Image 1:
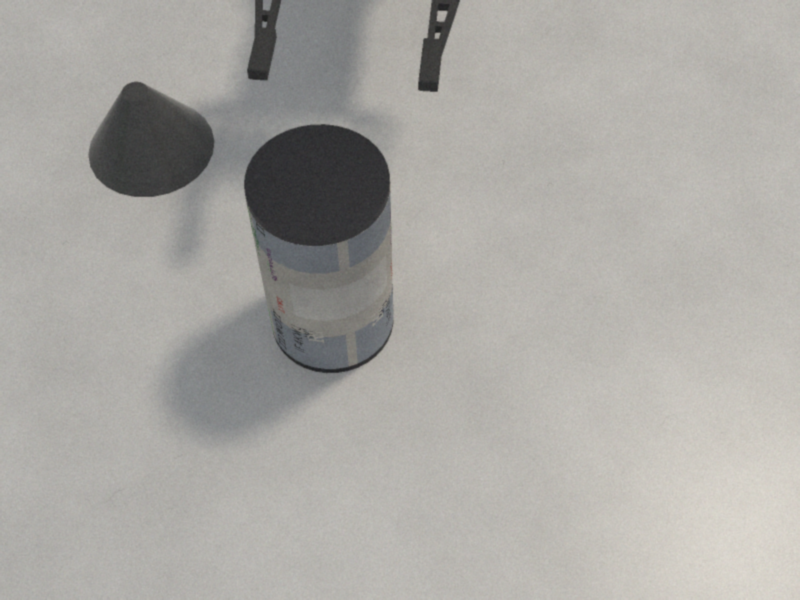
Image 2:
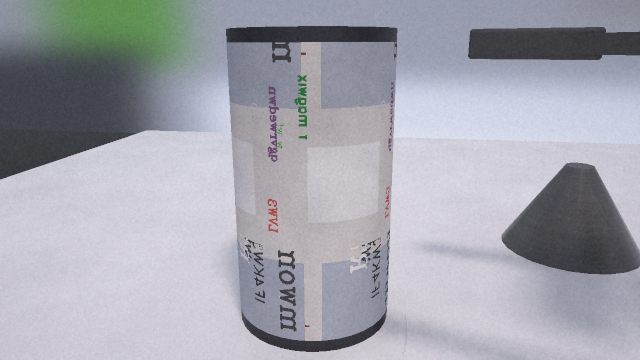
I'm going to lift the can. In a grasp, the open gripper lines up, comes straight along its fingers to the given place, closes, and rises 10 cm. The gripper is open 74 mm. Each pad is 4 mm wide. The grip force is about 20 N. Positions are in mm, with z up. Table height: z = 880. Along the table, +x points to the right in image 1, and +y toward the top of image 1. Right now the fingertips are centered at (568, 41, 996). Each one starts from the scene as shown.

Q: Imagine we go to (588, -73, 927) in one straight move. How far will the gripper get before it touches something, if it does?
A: About 52 mm

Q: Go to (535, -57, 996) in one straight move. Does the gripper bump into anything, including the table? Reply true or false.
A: true
